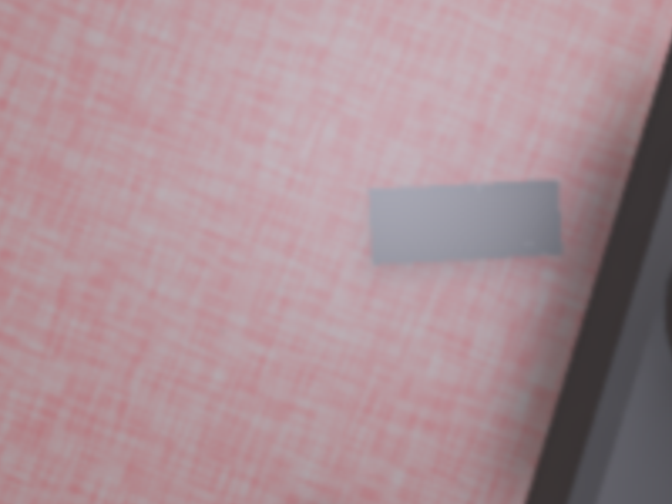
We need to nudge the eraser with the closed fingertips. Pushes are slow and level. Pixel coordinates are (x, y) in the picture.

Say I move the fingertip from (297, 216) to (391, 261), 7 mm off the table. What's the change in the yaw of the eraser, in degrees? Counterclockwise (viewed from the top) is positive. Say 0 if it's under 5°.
11
